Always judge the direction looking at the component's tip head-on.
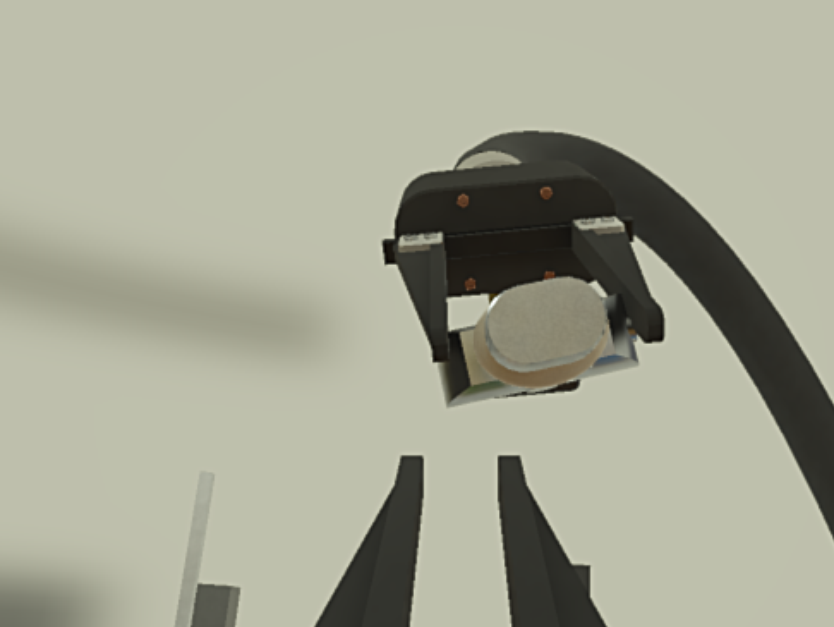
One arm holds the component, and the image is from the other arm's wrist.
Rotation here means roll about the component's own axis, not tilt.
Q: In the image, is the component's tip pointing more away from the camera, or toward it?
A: Toward
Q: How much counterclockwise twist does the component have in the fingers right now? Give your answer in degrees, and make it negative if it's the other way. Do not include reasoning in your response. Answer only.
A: 7
